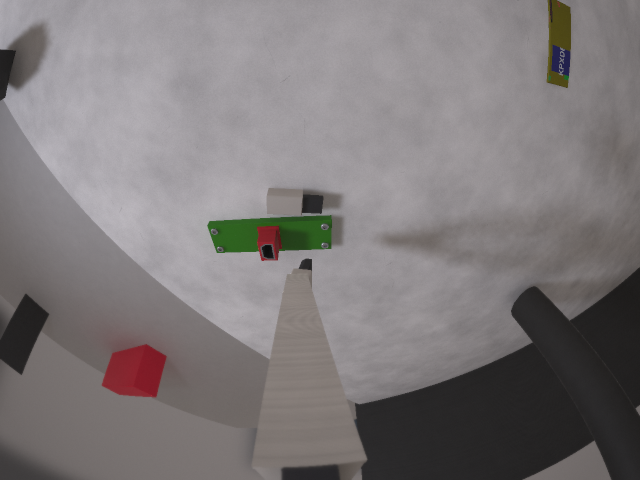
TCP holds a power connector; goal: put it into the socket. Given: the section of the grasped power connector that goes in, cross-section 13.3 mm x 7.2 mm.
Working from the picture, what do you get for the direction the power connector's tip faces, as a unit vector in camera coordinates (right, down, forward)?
[0.16, -0.46, 0.87]
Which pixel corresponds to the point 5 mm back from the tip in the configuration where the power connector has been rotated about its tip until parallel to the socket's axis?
(307, 271)
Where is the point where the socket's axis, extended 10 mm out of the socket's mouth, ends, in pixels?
(266, 261)
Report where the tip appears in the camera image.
(307, 266)
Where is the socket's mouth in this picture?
(267, 251)
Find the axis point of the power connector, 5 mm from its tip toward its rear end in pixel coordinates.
(305, 270)
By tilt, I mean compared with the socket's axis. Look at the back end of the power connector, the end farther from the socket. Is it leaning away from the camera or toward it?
Toward it
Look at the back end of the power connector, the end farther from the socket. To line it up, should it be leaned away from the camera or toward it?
Away
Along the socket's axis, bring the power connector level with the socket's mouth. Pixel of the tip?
(307, 249)
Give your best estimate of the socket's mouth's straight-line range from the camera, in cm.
20.2 cm
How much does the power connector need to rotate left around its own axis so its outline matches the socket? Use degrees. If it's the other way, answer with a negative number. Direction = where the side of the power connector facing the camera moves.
1
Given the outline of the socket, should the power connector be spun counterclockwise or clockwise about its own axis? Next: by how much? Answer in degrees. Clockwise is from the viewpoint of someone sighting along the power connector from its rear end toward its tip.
counterclockwise, 1°
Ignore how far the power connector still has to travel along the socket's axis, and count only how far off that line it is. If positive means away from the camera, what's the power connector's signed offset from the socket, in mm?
-6 mm
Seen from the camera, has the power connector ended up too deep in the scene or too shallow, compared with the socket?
Too shallow
